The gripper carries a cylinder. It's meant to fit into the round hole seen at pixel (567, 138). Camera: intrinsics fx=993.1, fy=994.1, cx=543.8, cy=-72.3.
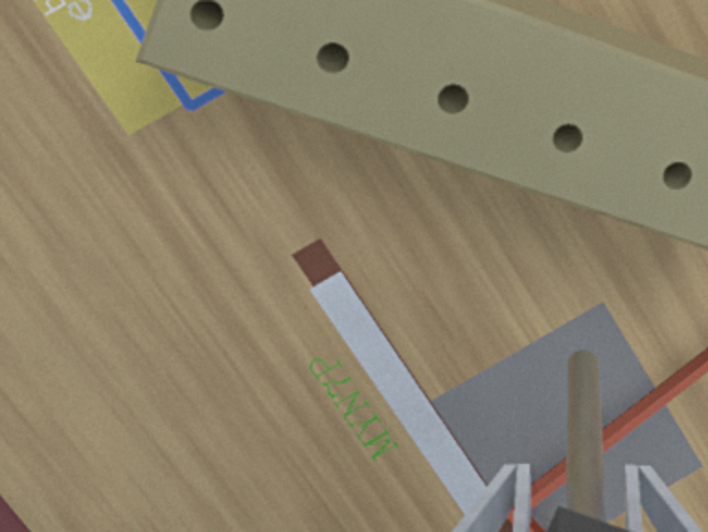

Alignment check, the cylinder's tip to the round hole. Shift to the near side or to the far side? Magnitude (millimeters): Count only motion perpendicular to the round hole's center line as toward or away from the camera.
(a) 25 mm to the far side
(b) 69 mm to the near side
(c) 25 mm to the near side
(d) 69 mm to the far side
c

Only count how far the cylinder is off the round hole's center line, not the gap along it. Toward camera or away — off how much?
25 mm away from the camera.

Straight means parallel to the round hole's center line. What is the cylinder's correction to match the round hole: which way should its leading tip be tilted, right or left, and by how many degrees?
Left, 9 degrees

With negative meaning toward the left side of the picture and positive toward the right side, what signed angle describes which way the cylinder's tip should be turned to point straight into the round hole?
-9°

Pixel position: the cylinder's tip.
x=583, y=364

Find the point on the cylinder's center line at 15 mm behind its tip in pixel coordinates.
x=584, y=434

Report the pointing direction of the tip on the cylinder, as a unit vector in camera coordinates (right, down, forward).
[0.03, -0.20, 0.98]

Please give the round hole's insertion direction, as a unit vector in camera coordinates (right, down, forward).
[-0.13, -0.18, 0.97]

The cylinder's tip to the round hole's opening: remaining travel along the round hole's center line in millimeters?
22 mm

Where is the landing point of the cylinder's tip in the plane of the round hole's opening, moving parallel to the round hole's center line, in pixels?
x=562, y=285
